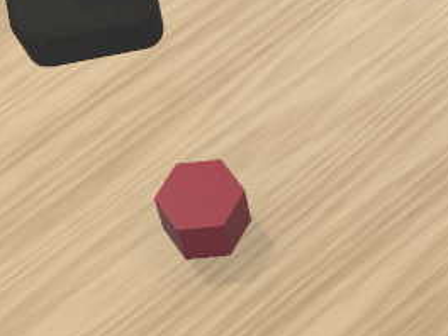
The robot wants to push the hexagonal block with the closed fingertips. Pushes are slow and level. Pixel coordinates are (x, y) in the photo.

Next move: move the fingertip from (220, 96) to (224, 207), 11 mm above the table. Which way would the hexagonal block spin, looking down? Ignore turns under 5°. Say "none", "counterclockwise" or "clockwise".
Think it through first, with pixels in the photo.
In the photo, it goes mostly down.
The center of mass is at (203, 209).
The push's line passes right of the center of mass.
Pushing down, right of the center of mass, turns it clockwise.
Answer: clockwise
